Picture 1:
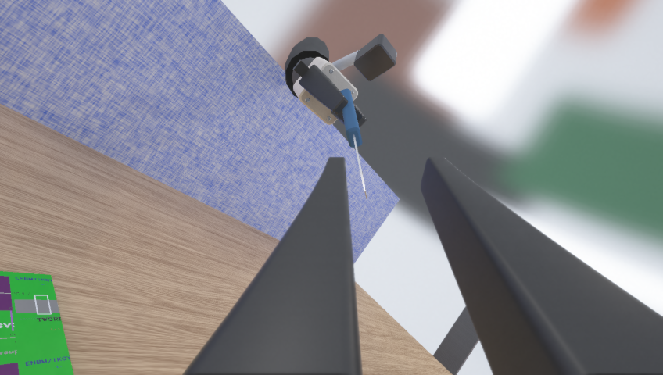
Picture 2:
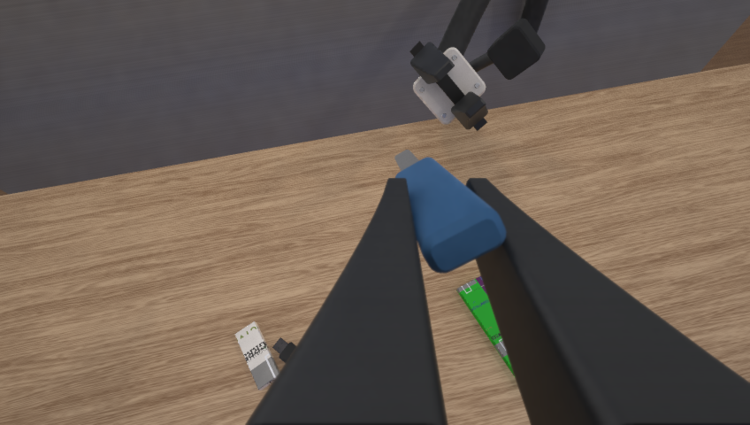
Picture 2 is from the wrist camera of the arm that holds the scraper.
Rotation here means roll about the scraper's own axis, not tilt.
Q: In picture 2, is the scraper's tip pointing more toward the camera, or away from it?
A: away
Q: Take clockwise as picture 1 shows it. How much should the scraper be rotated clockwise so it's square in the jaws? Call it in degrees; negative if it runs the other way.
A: -30
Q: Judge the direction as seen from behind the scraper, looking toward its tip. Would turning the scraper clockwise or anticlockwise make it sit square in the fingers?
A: clockwise
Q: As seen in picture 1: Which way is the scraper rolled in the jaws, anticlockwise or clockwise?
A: clockwise
